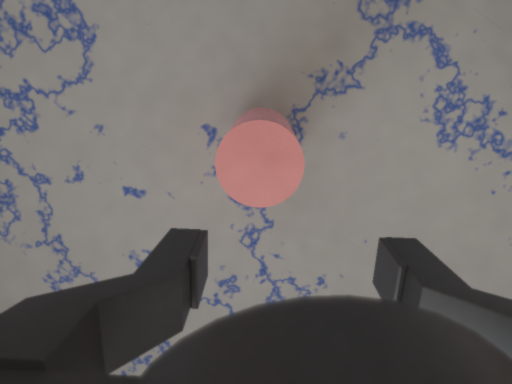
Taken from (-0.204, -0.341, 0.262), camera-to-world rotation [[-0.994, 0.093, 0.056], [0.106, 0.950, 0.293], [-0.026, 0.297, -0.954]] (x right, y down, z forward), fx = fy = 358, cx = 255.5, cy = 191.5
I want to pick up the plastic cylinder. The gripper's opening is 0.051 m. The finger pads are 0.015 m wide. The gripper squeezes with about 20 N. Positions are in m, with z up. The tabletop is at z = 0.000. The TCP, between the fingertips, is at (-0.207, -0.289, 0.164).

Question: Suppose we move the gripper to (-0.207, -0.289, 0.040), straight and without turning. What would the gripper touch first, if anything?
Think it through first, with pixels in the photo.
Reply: Path of the gripper's tip: (291, 256) to (278, 165)
Height above the table: 0.164 m to 0.040 m
After 0.080 m, a finger hits the plastic cylinder at (229, 195).
Answer: The plastic cylinder
